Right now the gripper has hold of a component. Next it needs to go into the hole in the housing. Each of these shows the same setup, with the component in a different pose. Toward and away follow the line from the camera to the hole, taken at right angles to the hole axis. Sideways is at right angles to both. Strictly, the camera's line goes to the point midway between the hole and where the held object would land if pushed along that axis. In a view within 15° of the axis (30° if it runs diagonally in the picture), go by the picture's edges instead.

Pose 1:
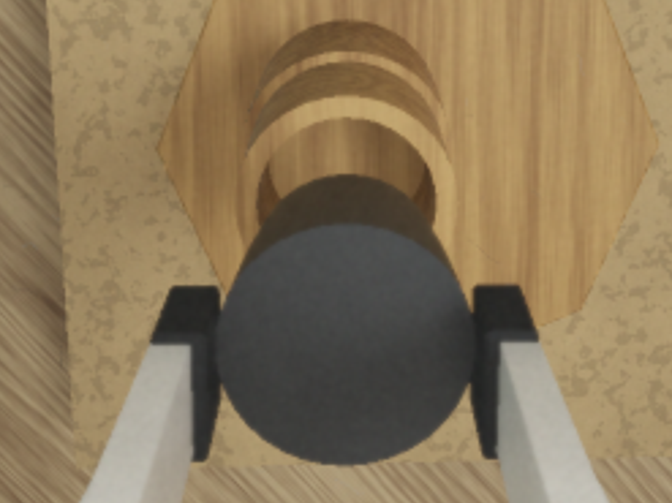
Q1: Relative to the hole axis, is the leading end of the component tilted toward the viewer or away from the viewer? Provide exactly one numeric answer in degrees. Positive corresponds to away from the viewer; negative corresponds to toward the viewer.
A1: 0
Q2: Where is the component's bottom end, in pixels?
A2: (346, 261)
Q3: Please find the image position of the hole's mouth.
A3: (346, 204)
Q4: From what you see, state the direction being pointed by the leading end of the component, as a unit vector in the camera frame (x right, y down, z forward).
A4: [-0.04, -0.21, 0.98]

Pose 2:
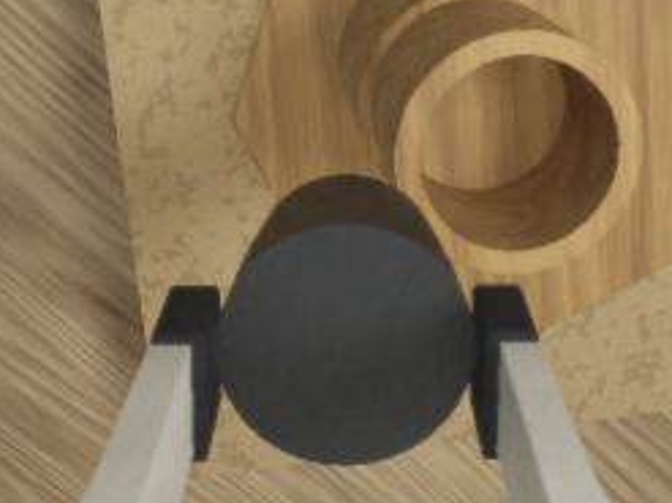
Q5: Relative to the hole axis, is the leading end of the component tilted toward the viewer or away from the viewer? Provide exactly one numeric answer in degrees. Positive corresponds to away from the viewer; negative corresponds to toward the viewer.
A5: 4
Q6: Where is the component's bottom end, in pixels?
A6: (346, 261)
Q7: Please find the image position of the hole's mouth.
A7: (520, 155)
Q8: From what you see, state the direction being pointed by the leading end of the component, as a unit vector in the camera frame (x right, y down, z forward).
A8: [-0.04, -0.21, 0.98]

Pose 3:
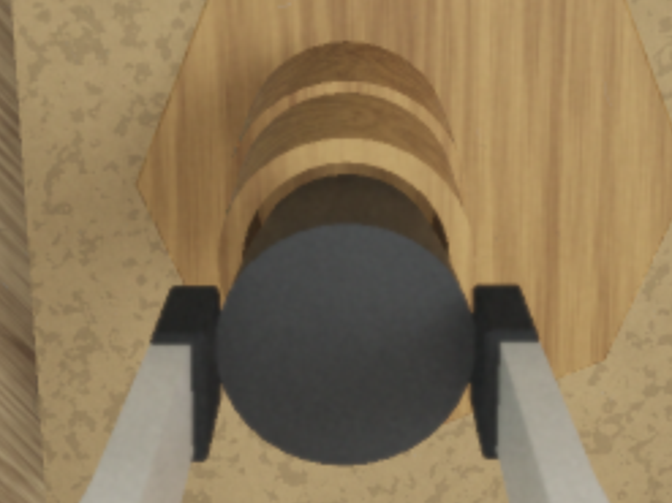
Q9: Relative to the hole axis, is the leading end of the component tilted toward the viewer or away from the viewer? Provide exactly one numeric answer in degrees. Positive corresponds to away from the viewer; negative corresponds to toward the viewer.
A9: 0
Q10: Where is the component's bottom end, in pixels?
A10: (346, 261)
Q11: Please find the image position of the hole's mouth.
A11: (346, 262)
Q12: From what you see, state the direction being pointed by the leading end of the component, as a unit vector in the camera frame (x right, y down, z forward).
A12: [-0.04, -0.21, 0.98]

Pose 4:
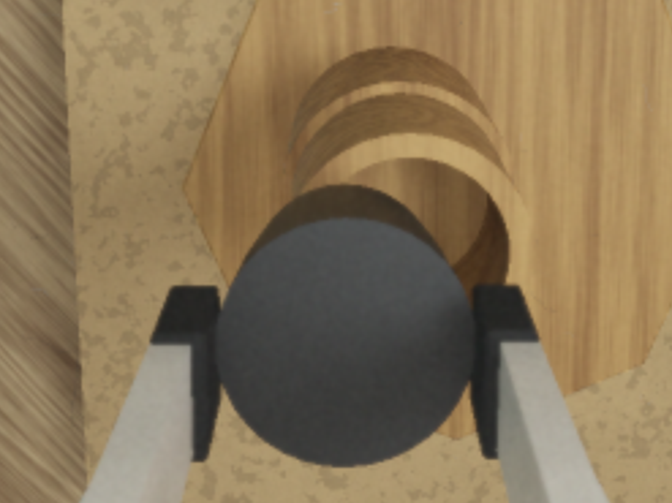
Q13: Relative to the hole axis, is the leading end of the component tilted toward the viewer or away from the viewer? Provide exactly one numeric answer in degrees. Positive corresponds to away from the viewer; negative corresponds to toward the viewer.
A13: 3
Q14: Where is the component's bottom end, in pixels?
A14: (344, 273)
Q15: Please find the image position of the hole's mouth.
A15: (408, 256)
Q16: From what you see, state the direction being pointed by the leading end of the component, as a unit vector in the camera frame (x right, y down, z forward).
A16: [-0.05, -0.14, 0.99]

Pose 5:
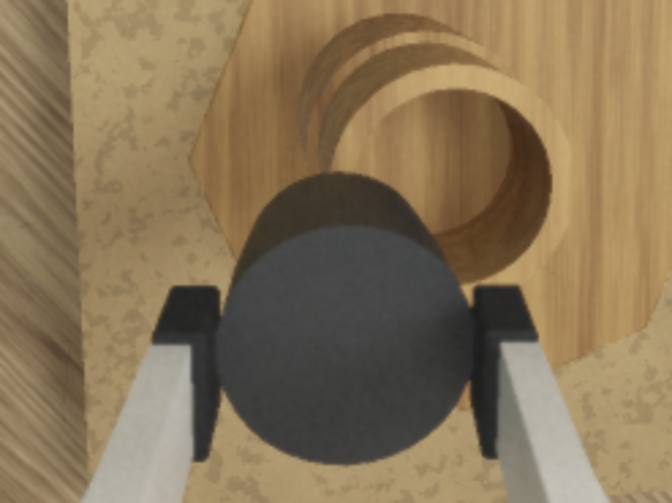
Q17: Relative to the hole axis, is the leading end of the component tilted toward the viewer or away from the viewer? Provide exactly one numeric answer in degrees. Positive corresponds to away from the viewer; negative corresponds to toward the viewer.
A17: -4
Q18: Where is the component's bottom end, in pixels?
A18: (337, 259)
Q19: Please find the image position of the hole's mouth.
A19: (453, 188)
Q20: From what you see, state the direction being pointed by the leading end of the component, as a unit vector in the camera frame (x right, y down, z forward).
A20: [-0.09, -0.23, 0.97]

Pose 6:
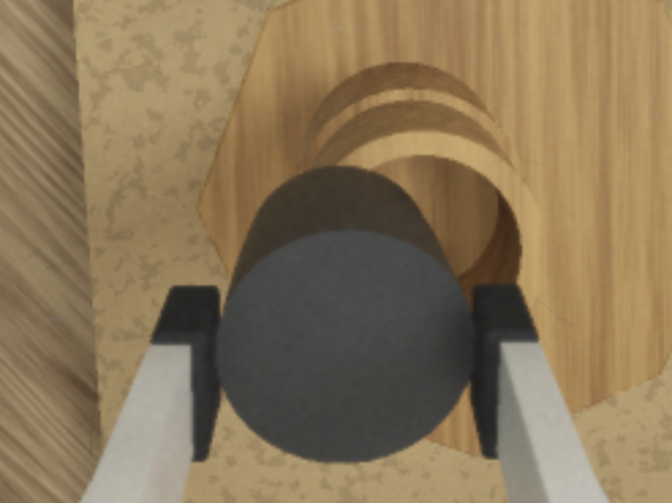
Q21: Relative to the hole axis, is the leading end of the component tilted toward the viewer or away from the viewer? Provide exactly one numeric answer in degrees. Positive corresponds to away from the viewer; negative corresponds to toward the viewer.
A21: -8
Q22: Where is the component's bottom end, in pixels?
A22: (338, 251)
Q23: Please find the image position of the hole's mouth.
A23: (421, 254)
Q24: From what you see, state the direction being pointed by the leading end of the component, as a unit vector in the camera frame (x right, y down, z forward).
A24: [-0.08, -0.27, 0.96]

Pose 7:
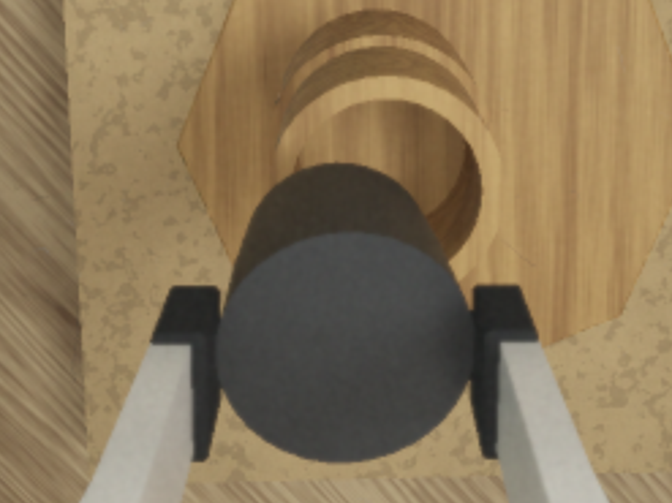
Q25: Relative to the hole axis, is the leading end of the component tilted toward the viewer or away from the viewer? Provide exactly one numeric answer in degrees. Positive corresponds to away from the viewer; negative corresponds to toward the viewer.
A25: -7
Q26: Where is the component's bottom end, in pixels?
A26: (337, 248)
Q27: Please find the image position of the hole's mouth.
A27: (386, 192)
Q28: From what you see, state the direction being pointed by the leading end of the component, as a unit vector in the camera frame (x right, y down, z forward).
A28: [-0.09, -0.30, 0.95]

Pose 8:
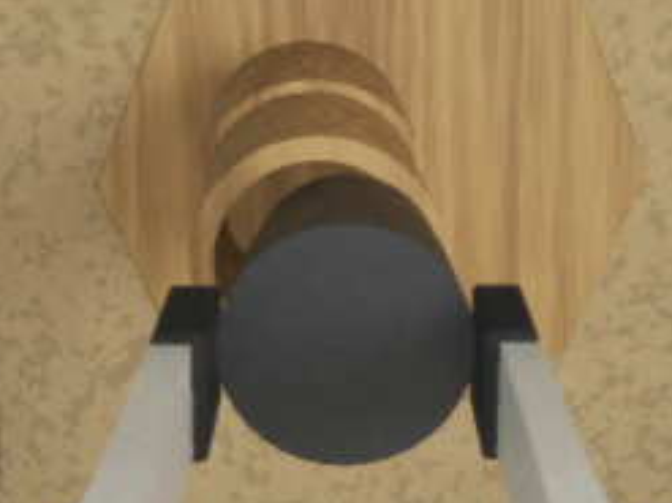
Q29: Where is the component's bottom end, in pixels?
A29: (346, 261)
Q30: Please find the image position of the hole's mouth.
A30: (317, 259)
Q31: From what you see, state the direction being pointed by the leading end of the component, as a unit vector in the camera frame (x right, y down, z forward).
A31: [-0.04, -0.21, 0.98]
